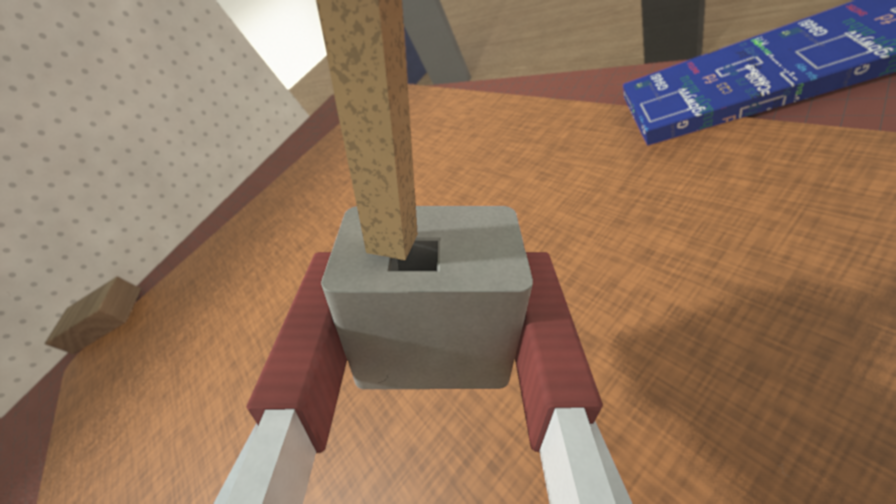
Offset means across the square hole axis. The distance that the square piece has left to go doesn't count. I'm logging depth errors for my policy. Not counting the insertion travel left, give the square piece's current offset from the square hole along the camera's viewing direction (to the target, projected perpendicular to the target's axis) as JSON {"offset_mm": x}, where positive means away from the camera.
{"offset_mm": 1.8}
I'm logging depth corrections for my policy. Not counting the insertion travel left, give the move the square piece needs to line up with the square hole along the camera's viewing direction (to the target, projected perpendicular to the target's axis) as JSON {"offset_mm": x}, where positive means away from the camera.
{"offset_mm": -1.8}
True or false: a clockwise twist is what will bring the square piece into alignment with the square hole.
False
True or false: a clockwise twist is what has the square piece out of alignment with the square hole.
True
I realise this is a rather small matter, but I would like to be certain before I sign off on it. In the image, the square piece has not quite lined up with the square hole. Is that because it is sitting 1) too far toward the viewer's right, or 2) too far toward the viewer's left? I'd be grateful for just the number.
2
